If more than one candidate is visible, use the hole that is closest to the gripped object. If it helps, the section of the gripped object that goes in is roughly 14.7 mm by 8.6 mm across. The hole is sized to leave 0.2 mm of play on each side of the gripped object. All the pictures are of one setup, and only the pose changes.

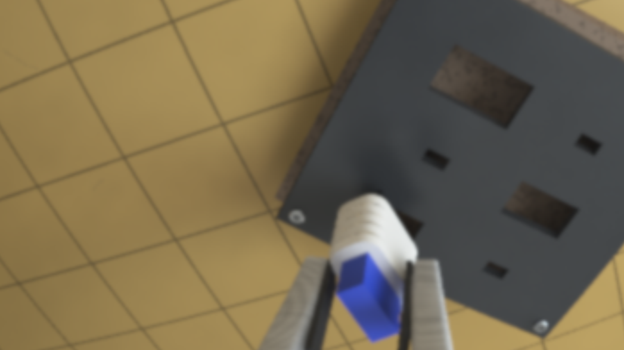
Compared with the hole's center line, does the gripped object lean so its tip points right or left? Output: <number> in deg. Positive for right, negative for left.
-2

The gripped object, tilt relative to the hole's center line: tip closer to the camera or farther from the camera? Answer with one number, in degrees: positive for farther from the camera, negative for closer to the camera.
2

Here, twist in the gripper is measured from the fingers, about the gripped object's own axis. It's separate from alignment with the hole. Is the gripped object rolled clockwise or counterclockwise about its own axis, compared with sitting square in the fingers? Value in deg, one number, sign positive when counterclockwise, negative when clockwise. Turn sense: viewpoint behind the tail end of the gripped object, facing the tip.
26

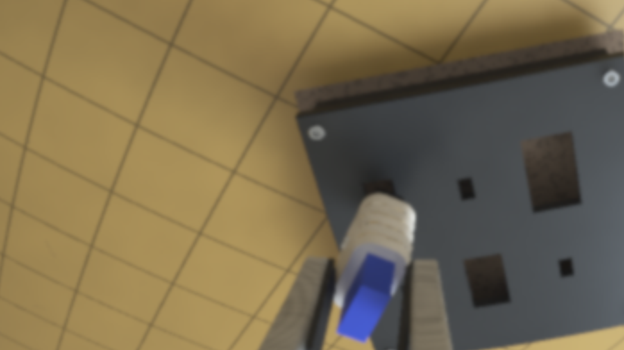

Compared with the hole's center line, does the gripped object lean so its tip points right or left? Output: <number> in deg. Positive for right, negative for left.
0

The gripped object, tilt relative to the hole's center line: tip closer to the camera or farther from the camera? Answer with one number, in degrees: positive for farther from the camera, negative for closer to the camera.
0

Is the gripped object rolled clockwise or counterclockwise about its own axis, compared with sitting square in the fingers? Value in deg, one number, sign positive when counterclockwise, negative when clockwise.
-25

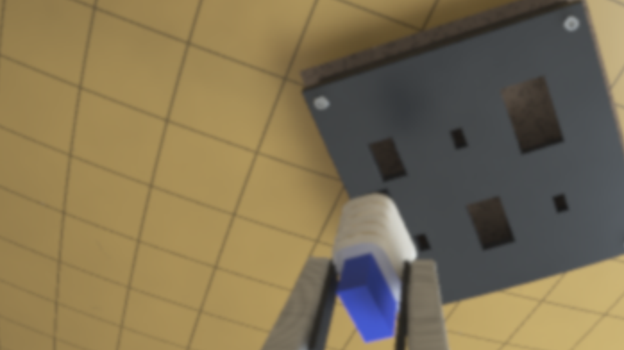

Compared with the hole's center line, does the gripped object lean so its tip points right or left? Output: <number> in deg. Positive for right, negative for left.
0

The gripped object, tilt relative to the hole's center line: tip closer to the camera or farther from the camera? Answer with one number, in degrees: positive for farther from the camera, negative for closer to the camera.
0

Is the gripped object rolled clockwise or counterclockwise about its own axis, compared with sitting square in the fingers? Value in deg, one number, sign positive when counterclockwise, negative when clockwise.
19

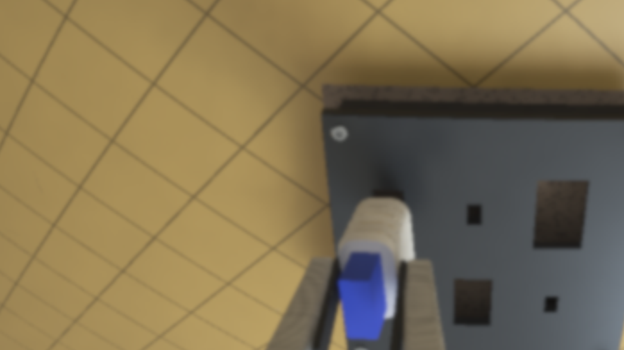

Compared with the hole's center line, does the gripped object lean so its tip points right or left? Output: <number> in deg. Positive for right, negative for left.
4

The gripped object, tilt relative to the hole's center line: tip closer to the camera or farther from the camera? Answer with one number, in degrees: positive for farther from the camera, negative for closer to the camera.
6

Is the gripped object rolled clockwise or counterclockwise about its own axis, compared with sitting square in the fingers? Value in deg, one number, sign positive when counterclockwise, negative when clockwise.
3

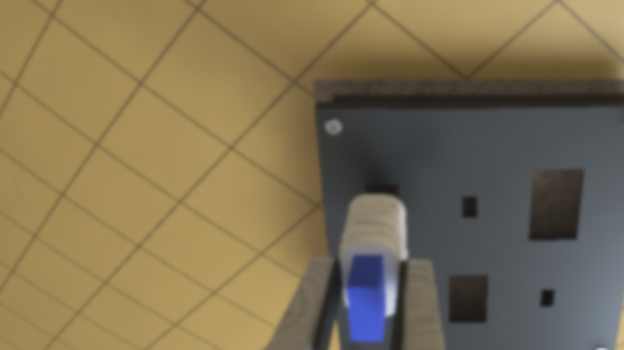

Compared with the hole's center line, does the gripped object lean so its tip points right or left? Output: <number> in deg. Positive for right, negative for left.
0

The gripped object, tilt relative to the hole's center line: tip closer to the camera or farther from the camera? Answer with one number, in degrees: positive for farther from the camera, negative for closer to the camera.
0

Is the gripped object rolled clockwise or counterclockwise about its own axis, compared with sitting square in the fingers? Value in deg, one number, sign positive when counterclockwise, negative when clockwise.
0
